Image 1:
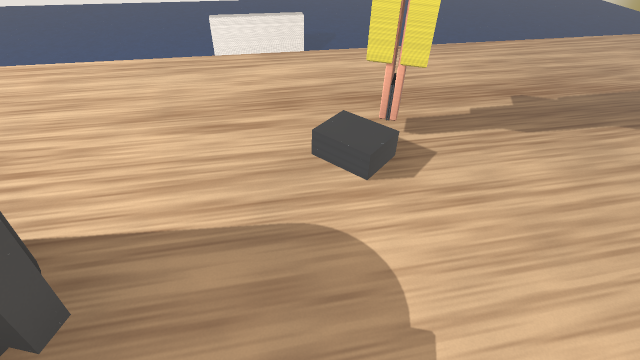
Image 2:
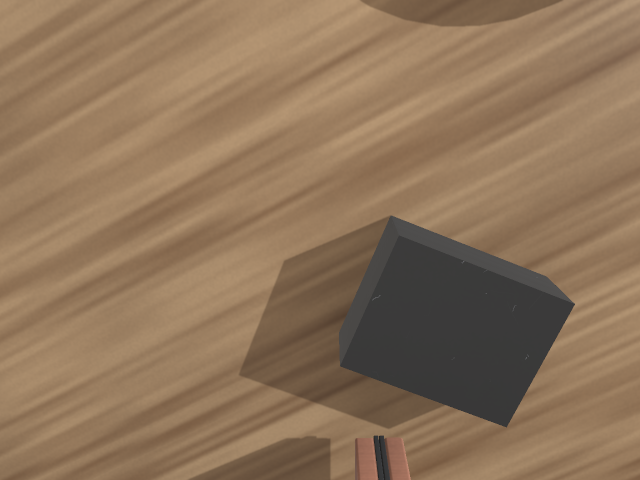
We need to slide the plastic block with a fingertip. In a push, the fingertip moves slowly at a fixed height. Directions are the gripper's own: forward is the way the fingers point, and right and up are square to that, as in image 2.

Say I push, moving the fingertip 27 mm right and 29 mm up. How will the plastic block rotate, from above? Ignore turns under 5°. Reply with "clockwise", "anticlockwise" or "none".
anticlockwise
